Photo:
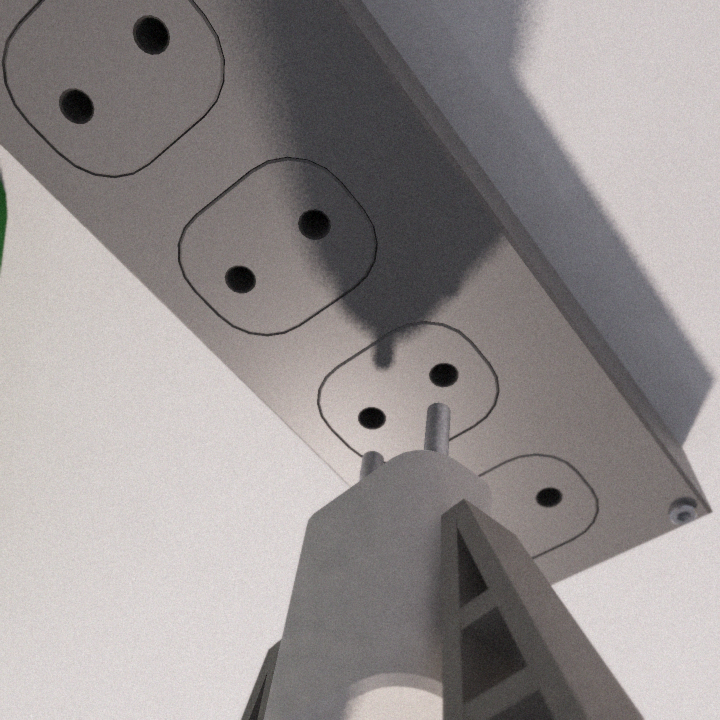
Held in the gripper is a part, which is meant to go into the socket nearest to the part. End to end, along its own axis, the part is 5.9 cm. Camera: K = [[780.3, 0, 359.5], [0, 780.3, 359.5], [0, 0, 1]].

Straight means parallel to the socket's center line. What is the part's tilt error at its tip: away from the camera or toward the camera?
The tip is off by 7° toward the camera.
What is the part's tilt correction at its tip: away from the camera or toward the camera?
The tip needs 7° away from the camera.
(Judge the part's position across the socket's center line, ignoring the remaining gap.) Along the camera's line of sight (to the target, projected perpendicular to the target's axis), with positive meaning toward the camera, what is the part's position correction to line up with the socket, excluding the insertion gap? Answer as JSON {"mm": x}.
{"mm": -3}
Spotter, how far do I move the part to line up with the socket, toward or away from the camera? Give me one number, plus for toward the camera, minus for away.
-3 mm
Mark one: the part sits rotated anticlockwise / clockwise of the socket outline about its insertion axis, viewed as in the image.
anticlockwise
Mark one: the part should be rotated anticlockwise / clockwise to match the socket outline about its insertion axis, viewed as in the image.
clockwise
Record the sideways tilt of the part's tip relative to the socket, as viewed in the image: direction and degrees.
Right, 5°
